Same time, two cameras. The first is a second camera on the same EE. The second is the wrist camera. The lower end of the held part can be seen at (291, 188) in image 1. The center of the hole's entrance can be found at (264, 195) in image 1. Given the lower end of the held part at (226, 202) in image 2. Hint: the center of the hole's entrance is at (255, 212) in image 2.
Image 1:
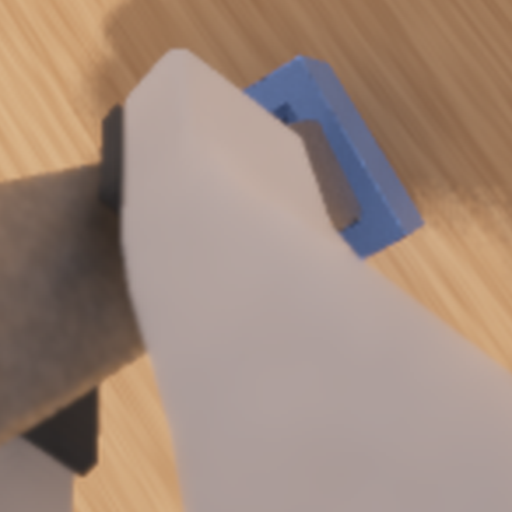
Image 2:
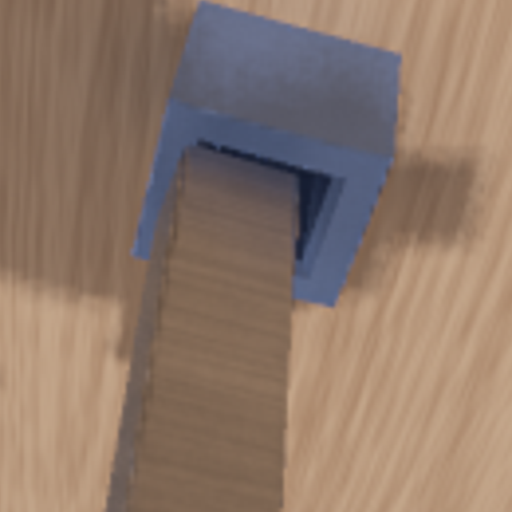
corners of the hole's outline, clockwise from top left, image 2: (207, 151), (331, 184), (300, 269), (183, 238)
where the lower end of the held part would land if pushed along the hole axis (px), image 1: (293, 188)
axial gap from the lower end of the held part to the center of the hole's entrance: 0.001 m
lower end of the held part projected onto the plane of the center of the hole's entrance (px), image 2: (227, 198)
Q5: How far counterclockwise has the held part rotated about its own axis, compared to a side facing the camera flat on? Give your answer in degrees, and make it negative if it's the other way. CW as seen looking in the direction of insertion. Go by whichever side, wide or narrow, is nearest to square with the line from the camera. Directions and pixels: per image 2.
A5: -11.7
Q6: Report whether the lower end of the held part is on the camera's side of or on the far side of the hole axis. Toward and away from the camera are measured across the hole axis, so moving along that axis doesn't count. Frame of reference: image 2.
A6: camera's side
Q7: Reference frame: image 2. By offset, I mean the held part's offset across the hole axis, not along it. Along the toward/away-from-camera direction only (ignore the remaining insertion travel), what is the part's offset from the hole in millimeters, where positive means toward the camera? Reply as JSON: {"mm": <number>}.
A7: {"mm": 1}
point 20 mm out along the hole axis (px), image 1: (227, 203)
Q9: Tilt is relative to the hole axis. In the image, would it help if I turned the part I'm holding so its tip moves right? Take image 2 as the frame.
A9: Yes
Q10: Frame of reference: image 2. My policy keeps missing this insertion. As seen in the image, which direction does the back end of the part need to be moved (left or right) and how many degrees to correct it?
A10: Left, 3.7 degrees
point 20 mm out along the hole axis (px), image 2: (233, 327)
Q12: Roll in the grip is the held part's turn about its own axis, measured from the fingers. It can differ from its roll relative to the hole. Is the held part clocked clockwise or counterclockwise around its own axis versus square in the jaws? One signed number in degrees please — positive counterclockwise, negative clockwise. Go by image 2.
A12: -20.5
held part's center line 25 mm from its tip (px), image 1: (239, 209)
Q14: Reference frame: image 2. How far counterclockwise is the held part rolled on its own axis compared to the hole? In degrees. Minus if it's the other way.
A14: -4.9
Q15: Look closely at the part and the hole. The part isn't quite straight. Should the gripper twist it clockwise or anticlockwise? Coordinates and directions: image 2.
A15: anticlockwise
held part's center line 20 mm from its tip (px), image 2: (212, 316)
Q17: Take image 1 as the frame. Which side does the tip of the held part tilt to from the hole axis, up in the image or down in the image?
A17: up
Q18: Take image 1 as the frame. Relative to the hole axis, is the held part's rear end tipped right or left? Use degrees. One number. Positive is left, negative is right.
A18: +2.4
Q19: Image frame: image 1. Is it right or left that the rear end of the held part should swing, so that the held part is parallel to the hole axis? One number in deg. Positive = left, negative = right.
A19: -2.4
